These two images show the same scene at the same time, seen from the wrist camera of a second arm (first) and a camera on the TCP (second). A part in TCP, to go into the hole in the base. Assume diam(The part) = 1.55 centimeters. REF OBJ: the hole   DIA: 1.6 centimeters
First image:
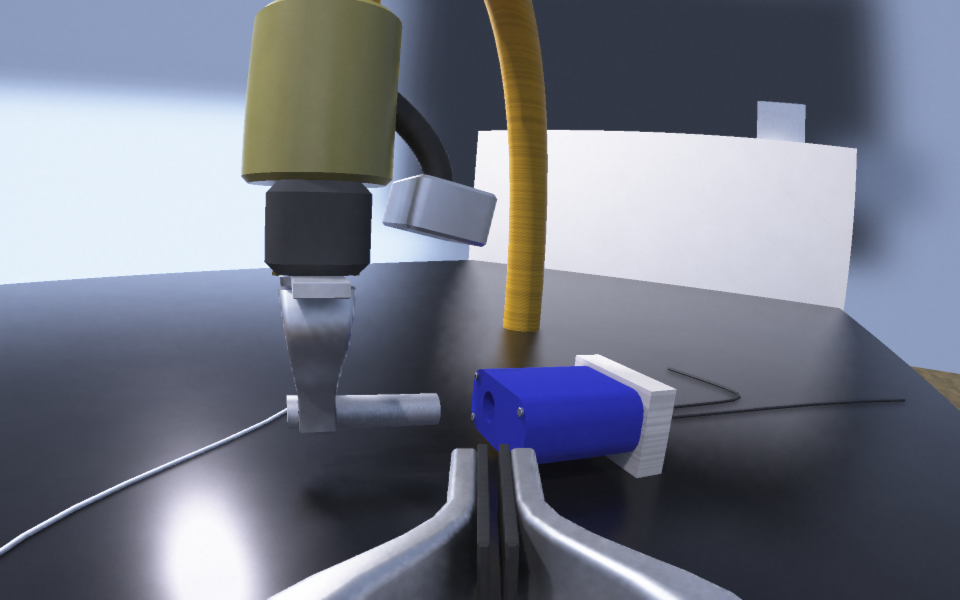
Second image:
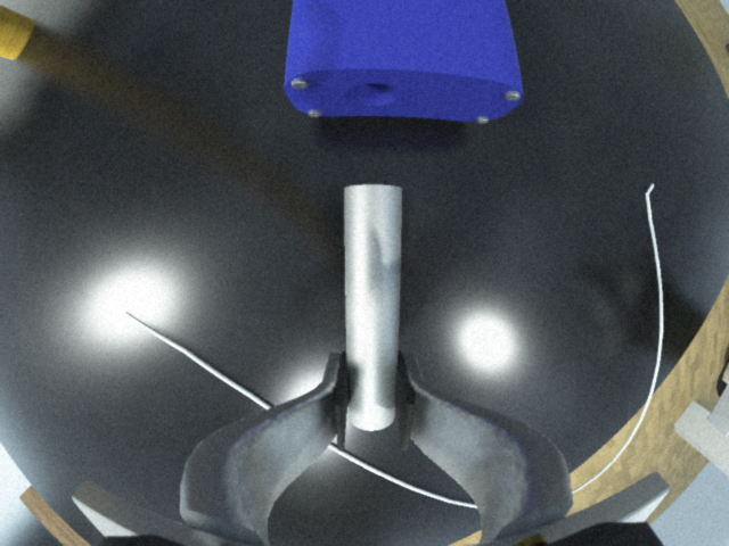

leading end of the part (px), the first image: [436, 408]
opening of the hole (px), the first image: [488, 406]
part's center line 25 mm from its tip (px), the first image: [386, 410]
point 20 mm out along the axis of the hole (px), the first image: [451, 408]
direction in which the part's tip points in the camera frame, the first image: [0.93, 0.02, 0.36]
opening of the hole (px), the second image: [372, 95]
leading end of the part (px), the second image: [373, 188]
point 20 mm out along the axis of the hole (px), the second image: [373, 160]
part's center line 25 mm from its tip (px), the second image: [372, 278]
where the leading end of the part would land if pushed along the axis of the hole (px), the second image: [372, 95]
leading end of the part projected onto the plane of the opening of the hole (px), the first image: [488, 406]
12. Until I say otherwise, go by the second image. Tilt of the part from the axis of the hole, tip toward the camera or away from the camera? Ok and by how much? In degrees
0°
